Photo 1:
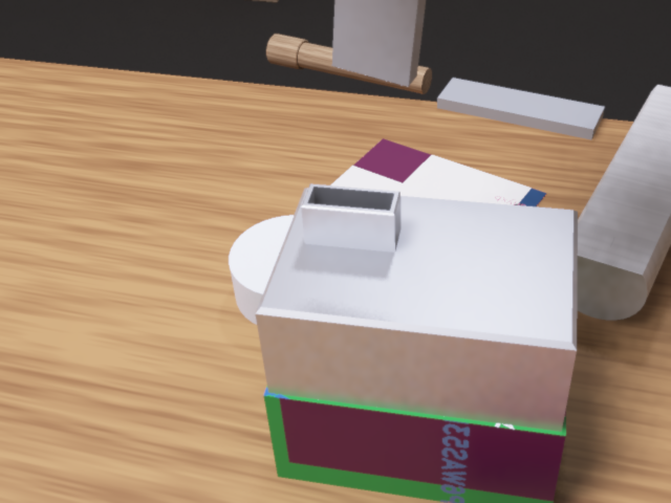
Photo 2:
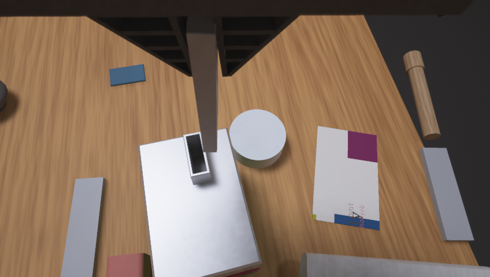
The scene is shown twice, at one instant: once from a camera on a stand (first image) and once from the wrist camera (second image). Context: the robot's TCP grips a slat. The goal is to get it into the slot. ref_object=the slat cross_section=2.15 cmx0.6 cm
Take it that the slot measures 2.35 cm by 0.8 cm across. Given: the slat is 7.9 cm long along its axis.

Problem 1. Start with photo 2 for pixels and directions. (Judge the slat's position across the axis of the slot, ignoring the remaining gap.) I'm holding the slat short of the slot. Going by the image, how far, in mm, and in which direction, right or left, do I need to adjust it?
9 mm, left
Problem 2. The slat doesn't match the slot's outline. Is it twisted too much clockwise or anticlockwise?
clockwise
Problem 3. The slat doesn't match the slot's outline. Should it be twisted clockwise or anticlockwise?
anticlockwise
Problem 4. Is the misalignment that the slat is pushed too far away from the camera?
No
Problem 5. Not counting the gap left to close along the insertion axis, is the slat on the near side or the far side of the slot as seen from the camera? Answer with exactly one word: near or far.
near
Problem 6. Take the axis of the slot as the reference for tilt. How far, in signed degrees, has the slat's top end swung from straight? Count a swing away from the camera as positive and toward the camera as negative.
-6°
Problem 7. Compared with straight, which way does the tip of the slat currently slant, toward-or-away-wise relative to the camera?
Away from the camera
